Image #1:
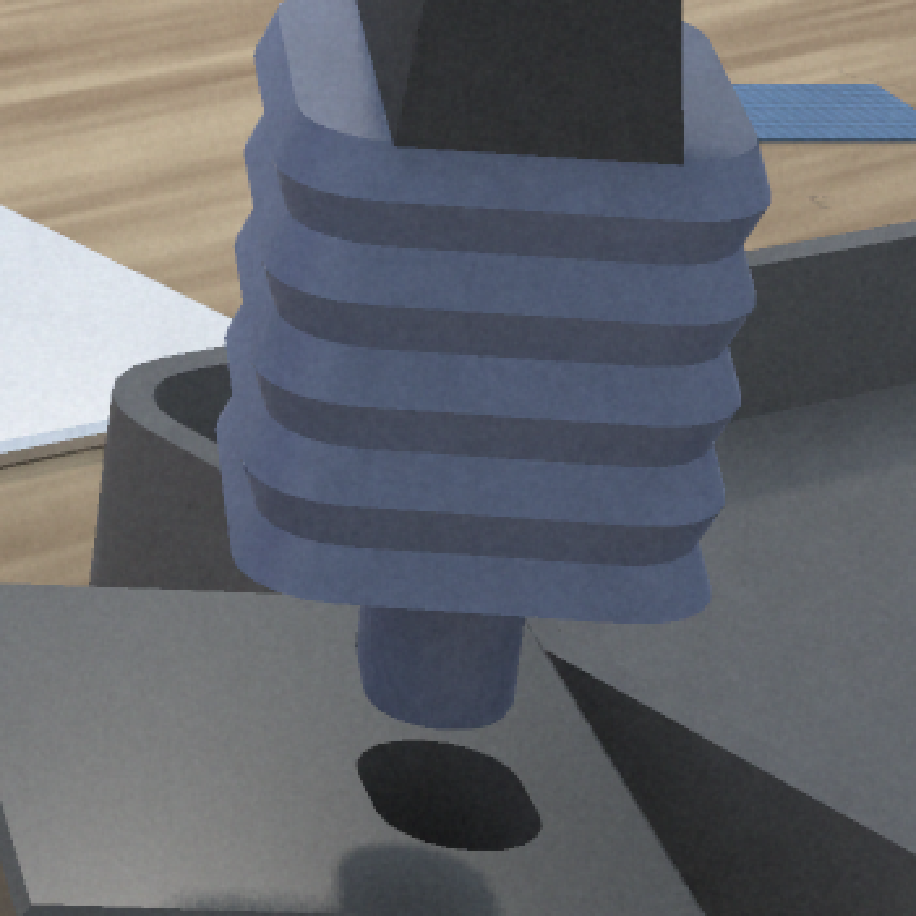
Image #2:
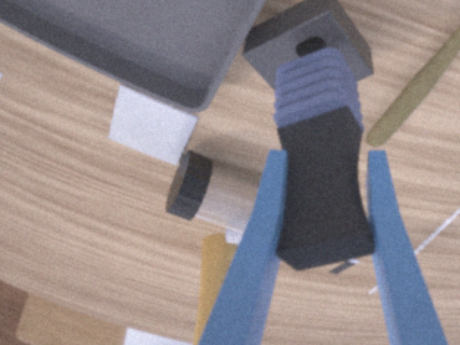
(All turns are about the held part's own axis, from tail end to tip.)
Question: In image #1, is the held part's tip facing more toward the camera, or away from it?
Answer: away
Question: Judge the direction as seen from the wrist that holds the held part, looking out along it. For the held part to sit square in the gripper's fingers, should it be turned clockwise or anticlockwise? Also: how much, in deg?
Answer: 23° clockwise
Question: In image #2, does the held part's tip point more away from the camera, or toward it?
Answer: away
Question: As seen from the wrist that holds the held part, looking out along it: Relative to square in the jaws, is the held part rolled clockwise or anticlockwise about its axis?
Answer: anticlockwise
